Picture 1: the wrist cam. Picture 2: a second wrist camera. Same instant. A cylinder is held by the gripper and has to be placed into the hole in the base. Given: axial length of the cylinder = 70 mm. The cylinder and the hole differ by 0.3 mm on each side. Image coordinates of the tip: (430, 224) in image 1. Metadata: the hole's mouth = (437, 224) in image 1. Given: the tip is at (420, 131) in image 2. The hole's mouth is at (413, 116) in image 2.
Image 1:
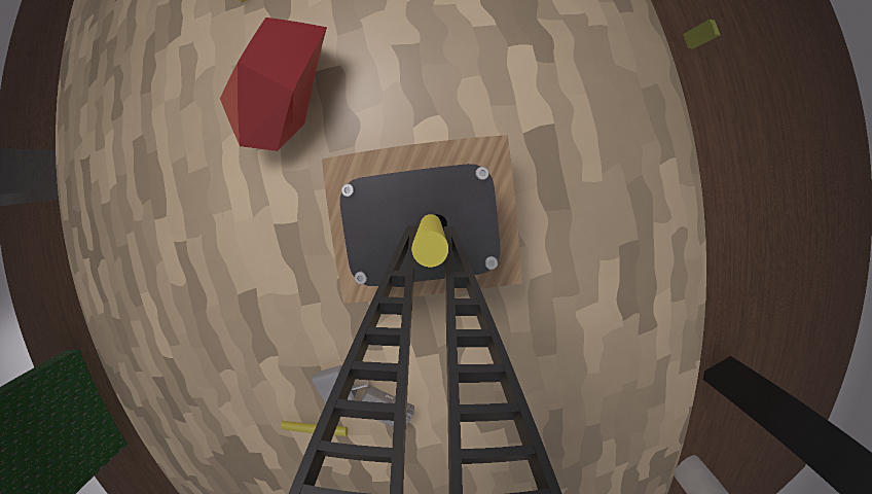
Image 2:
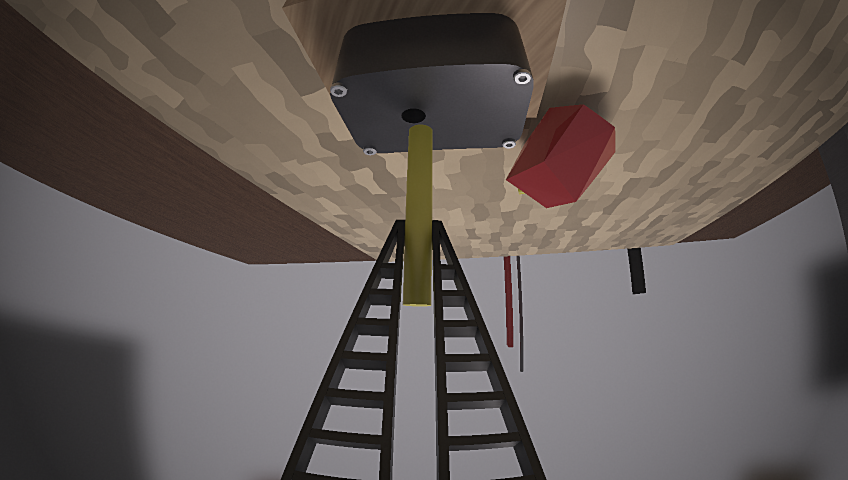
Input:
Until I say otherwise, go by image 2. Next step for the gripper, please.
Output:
Move the cylinder 3.2 mm to the left and 0.6 mm nearer to the camera. Then guide it straight in.
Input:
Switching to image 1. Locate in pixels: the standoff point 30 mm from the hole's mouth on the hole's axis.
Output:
(437, 231)
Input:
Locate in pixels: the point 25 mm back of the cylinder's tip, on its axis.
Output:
(430, 230)
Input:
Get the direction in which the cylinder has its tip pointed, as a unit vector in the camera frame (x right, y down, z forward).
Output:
[-0.01, -0.16, 0.99]
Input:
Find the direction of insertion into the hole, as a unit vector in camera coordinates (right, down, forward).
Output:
[0.00, -0.16, 0.99]
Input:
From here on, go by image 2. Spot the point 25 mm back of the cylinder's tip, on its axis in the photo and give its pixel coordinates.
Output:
(419, 185)
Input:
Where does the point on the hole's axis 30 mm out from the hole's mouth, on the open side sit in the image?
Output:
(412, 178)
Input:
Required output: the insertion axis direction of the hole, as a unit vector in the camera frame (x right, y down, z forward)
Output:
[0.00, -0.96, 0.27]
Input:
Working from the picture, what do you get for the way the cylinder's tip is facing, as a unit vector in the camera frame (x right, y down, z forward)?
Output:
[0.02, -0.96, 0.28]
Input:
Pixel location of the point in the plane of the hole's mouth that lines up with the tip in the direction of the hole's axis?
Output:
(421, 117)
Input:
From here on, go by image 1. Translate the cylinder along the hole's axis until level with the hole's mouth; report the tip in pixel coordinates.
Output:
(430, 223)
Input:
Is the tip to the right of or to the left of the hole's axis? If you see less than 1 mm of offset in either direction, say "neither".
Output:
left
